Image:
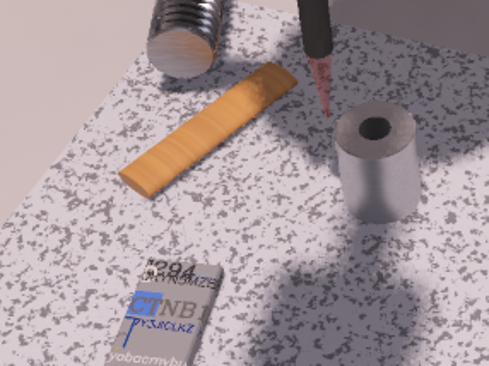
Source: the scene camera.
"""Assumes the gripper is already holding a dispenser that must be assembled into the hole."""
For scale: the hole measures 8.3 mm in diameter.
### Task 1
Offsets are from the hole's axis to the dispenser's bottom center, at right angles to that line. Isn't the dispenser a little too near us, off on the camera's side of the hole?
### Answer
No
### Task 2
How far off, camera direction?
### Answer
5 mm too far from the camera.
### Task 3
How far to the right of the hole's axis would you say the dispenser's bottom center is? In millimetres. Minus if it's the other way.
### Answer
-11
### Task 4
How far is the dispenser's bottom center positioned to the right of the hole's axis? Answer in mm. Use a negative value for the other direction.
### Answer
-11
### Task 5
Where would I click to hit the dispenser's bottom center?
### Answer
(327, 116)
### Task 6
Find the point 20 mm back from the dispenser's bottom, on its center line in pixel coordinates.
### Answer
(319, 56)
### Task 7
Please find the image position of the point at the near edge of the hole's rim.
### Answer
(376, 140)
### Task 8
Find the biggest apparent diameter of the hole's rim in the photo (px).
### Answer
33
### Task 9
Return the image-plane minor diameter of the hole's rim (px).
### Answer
23
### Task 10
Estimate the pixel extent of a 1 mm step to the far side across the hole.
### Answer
2.8
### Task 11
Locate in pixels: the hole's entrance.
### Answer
(374, 128)
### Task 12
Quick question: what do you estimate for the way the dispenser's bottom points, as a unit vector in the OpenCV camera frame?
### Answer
[0.03, 0.78, 0.63]
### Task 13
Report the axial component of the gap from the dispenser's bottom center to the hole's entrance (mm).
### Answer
2
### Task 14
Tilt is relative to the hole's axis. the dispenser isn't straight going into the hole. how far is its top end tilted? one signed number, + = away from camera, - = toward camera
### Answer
+2.8°
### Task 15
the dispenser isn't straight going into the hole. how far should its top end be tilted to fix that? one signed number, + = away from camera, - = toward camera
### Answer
-2.8°
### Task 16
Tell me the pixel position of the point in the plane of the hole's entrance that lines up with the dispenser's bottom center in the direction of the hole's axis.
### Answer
(328, 122)
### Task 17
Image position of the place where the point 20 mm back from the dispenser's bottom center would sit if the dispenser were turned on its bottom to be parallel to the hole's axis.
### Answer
(319, 58)
